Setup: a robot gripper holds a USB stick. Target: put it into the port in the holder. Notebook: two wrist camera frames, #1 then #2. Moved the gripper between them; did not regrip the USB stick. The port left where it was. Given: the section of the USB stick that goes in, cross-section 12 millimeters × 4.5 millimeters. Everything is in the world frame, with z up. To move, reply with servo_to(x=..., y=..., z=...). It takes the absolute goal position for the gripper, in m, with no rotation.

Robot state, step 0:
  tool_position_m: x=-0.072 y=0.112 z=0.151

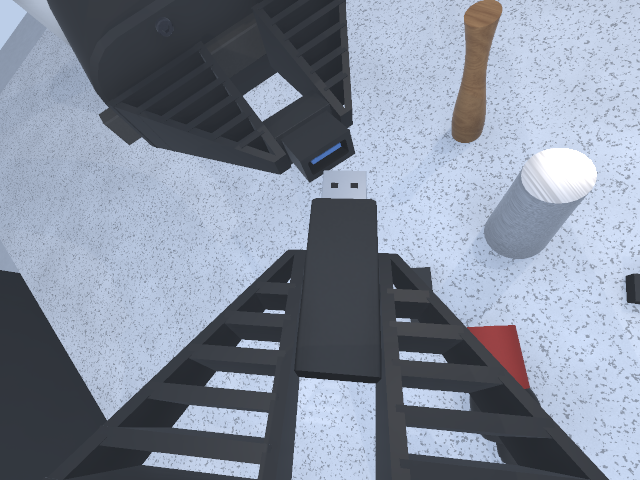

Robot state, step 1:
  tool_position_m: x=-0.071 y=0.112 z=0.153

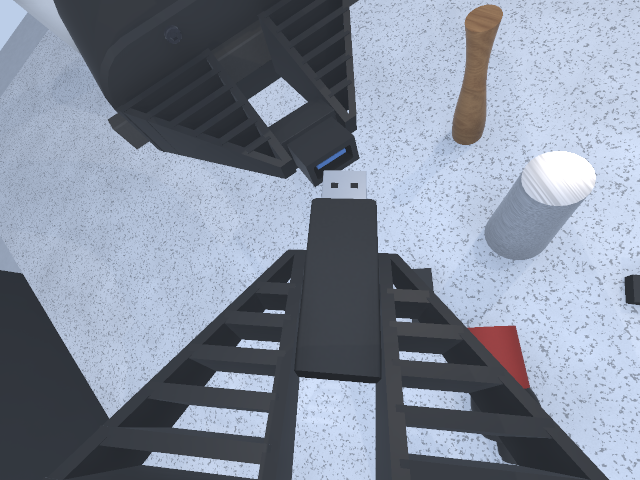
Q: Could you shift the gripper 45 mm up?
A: servo_to(x=-0.071, y=0.112, z=0.198)
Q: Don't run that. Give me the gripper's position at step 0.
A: x=-0.072 y=0.112 z=0.151
